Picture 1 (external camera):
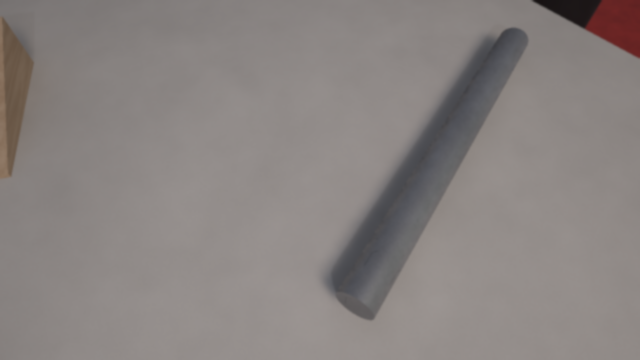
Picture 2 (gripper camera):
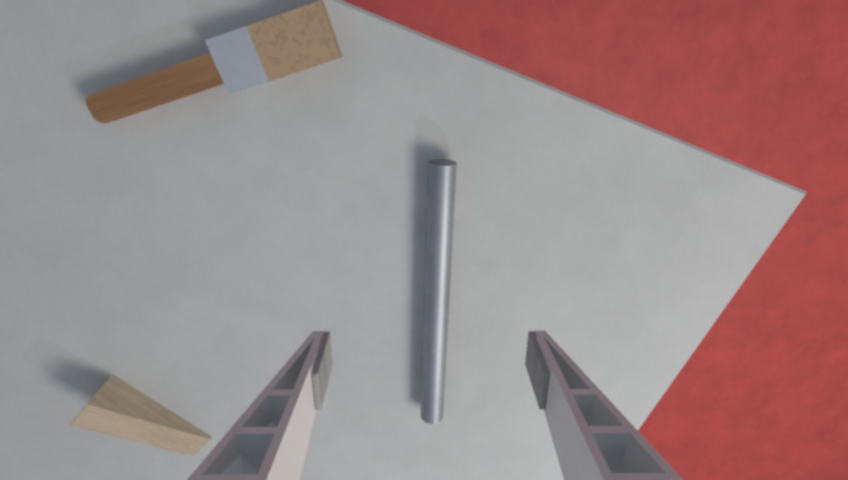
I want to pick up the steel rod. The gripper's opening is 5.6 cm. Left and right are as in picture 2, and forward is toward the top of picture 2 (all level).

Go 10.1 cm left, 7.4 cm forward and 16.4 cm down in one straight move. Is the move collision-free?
Yes
